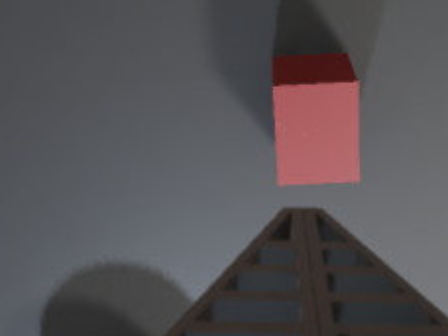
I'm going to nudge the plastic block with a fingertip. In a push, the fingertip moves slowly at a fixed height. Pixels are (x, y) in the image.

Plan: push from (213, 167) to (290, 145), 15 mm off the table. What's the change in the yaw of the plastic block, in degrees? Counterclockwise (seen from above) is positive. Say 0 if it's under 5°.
22

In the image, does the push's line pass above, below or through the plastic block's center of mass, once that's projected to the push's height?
Below it

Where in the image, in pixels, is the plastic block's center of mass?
(314, 117)
